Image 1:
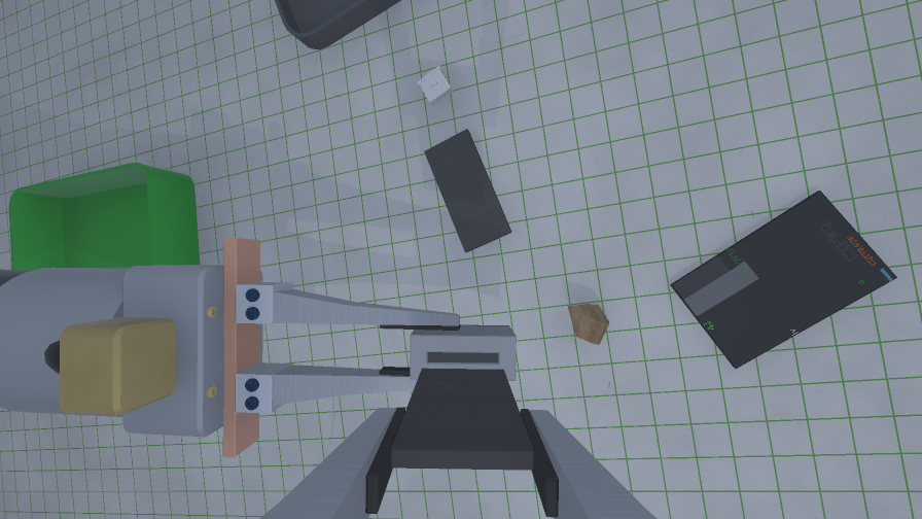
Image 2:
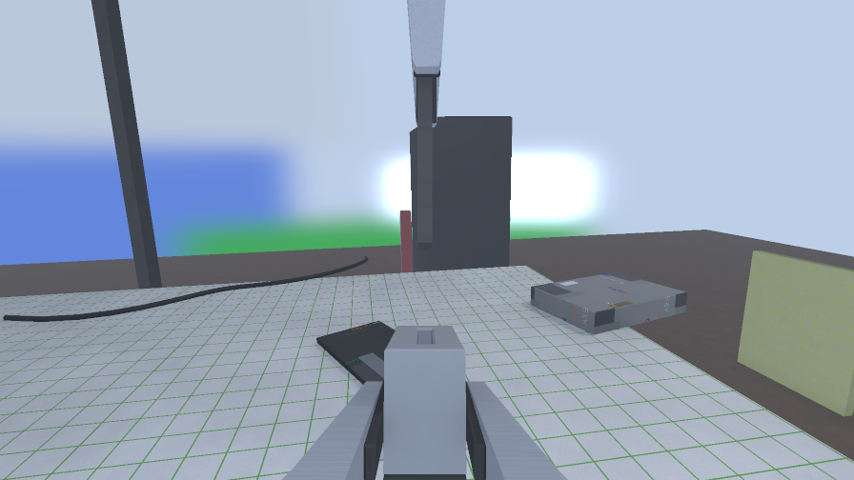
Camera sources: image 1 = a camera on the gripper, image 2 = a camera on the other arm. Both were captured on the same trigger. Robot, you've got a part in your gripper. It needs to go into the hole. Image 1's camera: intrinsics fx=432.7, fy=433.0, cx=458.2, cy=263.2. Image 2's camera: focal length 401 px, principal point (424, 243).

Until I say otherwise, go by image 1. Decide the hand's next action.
It's lined up and straight, so guide it straight in.
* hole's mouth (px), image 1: (463, 358)
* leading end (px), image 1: (462, 374)
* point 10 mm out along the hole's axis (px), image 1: (462, 363)
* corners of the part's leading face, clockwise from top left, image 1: (421, 368), (503, 369), (503, 379), (421, 378)
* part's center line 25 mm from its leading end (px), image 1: (462, 396)
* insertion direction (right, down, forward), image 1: [0.01, -0.01, 1.00]
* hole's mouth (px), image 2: (424, 335)
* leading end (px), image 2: (424, 247)
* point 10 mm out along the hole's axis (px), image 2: (424, 299)
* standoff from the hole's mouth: 24.8 mm
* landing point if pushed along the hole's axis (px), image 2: (424, 335)
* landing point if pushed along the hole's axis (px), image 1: (462, 358)
